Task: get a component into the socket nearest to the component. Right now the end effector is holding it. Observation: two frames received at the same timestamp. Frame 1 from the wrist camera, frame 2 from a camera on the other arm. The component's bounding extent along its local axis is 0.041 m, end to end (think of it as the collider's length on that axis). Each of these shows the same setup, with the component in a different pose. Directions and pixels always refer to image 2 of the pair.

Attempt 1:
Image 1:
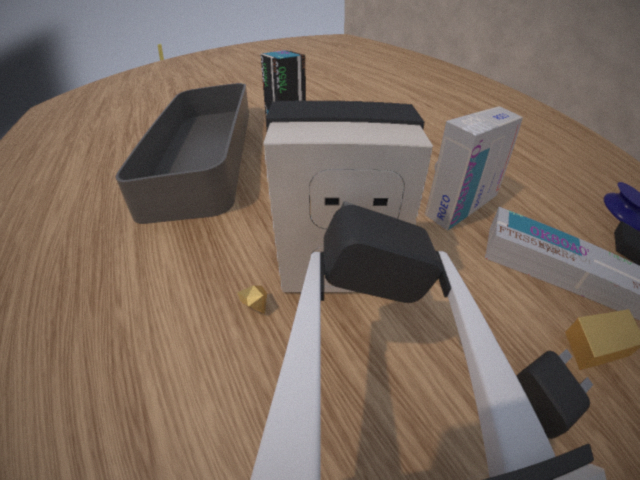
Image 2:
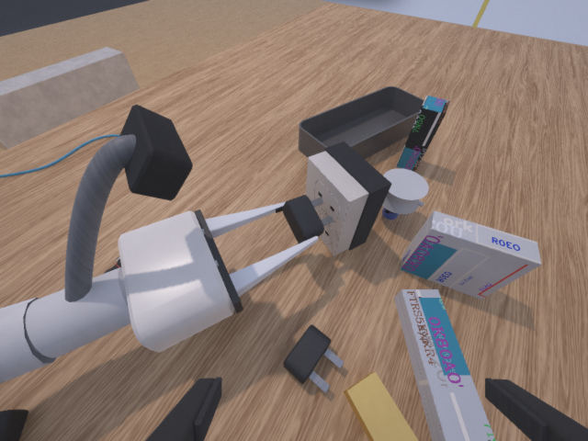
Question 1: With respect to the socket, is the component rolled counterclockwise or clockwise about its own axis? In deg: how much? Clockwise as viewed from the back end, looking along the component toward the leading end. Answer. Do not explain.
20.3 degrees clockwise
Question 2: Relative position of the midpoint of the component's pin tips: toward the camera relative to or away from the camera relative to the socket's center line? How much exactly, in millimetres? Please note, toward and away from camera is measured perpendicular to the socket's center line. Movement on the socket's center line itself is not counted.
0 mm
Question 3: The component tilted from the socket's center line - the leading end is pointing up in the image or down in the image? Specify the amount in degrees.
2.2 degrees down
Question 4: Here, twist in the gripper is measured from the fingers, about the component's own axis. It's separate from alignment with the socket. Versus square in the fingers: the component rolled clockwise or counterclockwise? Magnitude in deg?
20.3 degrees clockwise
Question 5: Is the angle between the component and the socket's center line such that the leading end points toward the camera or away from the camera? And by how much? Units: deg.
5.0 degrees away
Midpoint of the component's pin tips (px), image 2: [326, 209]
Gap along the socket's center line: 3 mm

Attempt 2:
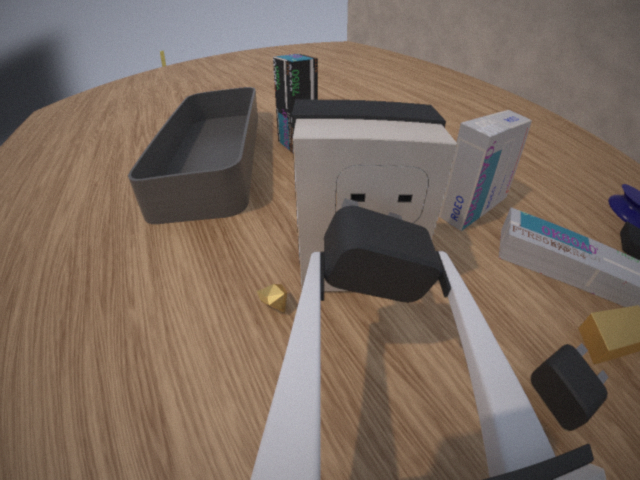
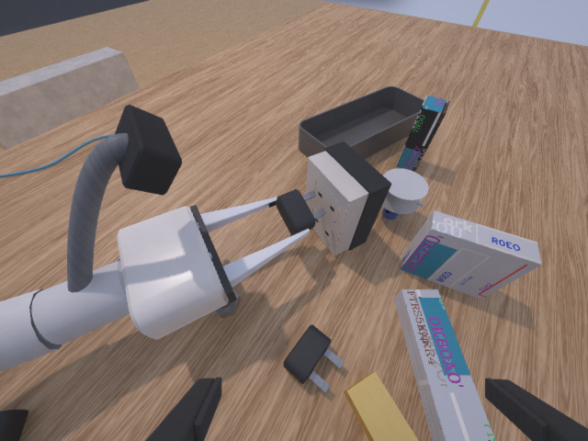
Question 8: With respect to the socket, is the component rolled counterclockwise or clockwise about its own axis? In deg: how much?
19.4 degrees clockwise
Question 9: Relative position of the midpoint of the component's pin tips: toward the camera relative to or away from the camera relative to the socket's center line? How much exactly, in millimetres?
6 mm away
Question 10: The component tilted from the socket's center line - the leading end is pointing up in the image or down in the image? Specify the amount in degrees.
0.1 degrees up
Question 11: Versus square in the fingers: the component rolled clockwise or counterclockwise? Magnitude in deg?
19.4 degrees clockwise
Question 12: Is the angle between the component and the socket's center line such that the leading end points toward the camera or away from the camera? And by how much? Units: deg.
0.0 degrees
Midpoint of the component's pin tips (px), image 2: [319, 202]
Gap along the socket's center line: 4 mm

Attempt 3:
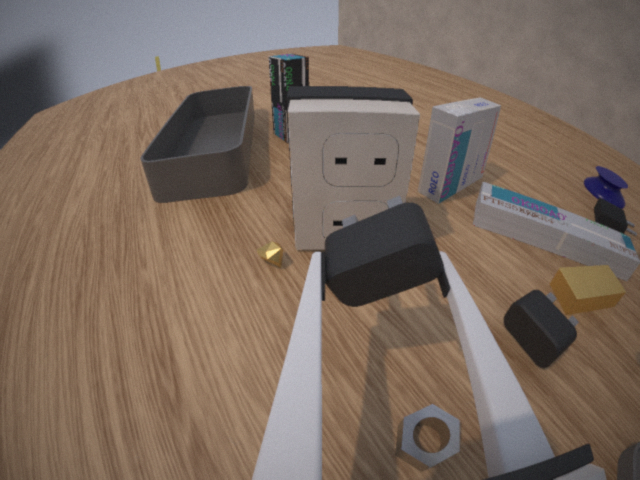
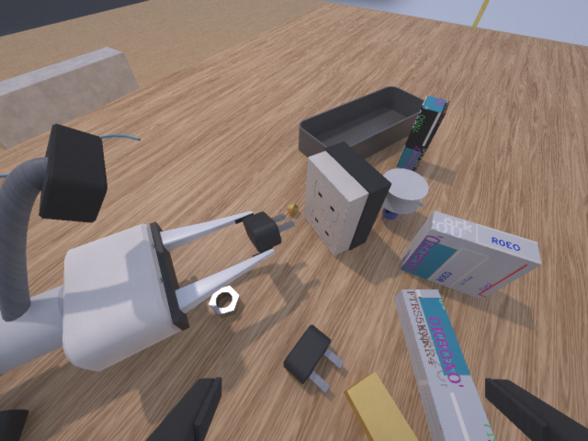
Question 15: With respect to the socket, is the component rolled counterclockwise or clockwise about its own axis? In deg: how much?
29.1 degrees counterclockwise
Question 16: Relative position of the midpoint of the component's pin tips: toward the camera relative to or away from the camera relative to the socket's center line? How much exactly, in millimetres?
2 mm away
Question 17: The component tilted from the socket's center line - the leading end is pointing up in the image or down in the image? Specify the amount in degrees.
0.8 degrees down
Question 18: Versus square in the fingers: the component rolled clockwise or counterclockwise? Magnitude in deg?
29.1 degrees counterclockwise
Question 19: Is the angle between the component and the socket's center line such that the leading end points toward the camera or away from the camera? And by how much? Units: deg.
1.1 degrees toward
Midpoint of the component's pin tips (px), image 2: [288, 219]
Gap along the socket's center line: 43 mm

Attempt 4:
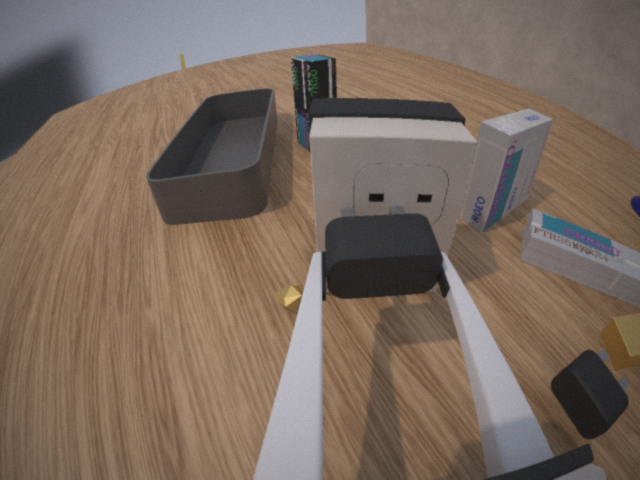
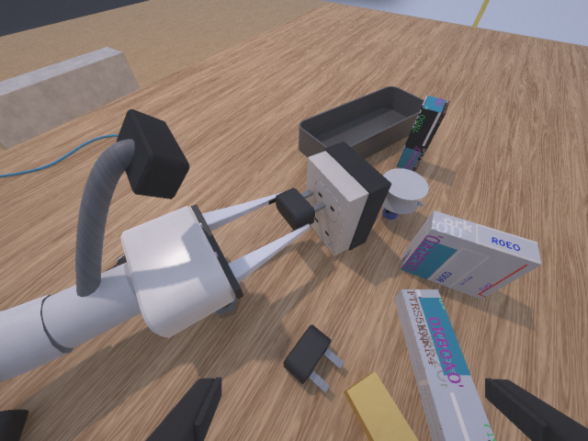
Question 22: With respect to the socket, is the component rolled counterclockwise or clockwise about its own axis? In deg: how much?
1.8 degrees counterclockwise
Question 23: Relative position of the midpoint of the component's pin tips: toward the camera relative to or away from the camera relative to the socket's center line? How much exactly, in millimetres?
12 mm away
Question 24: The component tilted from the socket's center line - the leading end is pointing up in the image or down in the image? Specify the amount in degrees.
2.4 degrees up
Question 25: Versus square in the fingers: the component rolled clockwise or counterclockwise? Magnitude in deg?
4.1 degrees counterclockwise
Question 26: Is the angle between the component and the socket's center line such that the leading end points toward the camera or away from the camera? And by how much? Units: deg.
1.7 degrees away
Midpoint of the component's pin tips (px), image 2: [317, 198]
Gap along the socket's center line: 1 mm

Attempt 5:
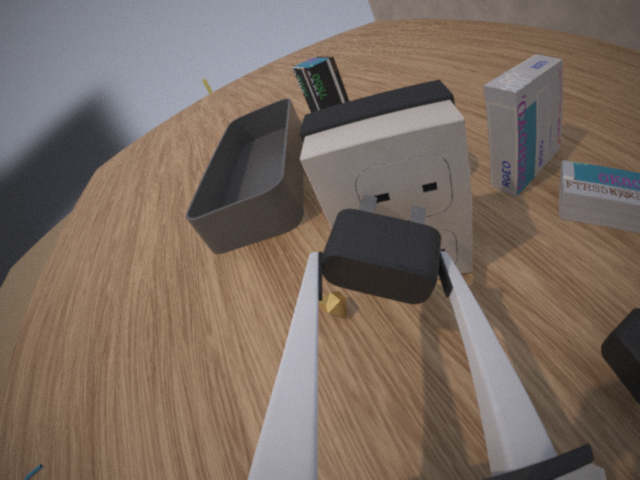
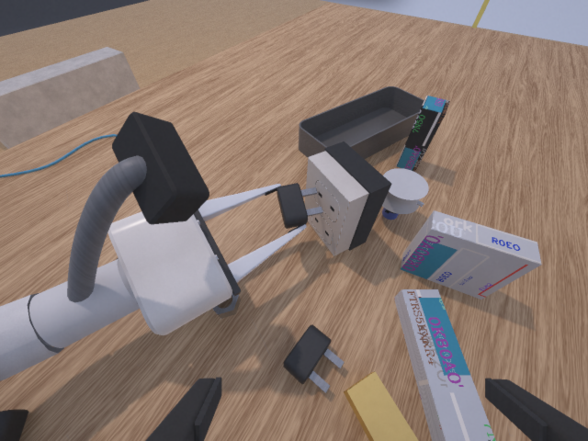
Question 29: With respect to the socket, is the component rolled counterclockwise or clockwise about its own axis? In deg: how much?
19.9 degrees clockwise
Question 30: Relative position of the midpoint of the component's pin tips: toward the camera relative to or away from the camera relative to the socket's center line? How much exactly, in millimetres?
5 mm away
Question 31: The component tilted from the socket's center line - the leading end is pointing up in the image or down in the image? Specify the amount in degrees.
11.2 degrees down
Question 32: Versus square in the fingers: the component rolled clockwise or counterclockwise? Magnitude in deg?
1.6 degrees counterclockwise
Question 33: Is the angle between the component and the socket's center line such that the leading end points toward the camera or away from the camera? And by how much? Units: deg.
11.4 degrees toward
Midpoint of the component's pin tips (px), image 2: [319, 200]
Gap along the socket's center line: 4 mm

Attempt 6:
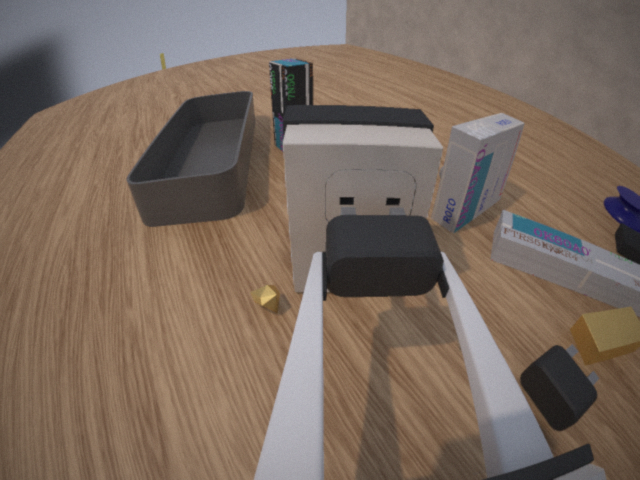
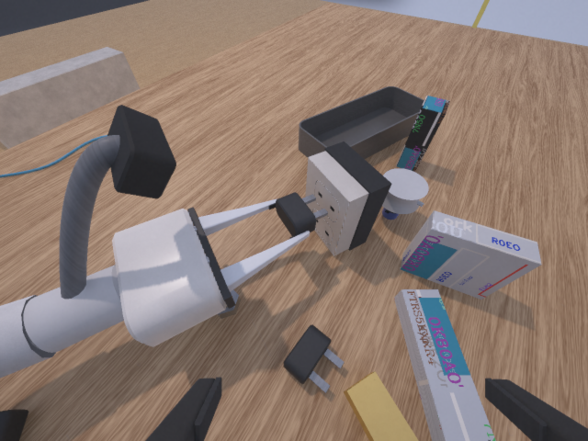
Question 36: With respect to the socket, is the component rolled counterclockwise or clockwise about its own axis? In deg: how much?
0.0 degrees
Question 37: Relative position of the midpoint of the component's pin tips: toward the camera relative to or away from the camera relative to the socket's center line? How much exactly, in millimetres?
0 mm
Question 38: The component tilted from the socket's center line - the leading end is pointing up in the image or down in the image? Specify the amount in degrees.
0.0 degrees
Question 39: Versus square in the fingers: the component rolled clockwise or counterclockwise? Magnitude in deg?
0.0 degrees
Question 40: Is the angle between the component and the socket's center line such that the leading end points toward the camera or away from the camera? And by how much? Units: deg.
0.0 degrees
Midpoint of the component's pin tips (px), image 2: [320, 204]
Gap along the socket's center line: 7 mm
